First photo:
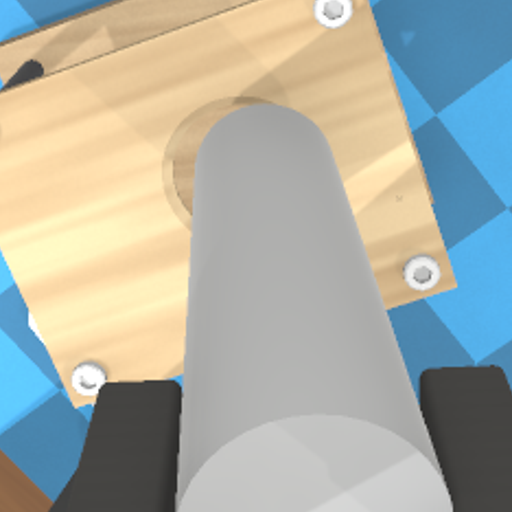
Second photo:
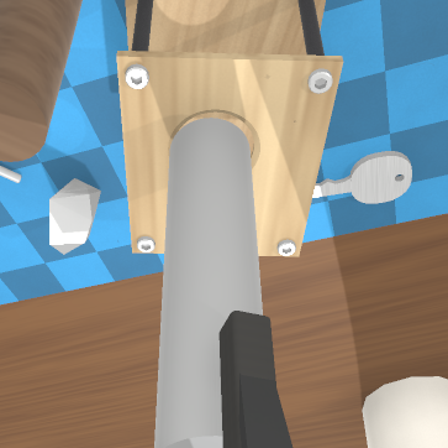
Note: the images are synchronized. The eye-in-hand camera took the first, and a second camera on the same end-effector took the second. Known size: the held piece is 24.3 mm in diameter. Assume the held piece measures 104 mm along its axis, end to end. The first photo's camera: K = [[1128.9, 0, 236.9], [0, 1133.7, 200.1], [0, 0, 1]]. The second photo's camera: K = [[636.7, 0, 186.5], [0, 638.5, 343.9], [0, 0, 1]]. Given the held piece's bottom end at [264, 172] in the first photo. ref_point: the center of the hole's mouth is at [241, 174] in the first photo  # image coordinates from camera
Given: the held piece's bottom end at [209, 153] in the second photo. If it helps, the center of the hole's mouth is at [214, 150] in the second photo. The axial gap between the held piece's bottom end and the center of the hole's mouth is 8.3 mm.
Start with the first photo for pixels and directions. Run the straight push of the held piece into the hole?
Not yet. Tilt the held piece's back end 3 deg to the left, pivoting on its tip. Shift the held piece 4.0 mm to the left and 3.4 mm away from the viewer. Then guide it straight in.
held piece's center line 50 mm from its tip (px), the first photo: [280, 288]
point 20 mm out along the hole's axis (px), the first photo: [238, 213]
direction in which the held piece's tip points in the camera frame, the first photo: [-0.02, -0.33, 0.94]
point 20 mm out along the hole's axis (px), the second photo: [214, 193]
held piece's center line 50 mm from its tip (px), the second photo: [211, 273]
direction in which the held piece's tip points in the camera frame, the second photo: [0.01, -0.79, 0.62]
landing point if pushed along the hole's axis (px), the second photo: [209, 136]
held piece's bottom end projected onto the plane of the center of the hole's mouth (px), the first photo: [264, 157]
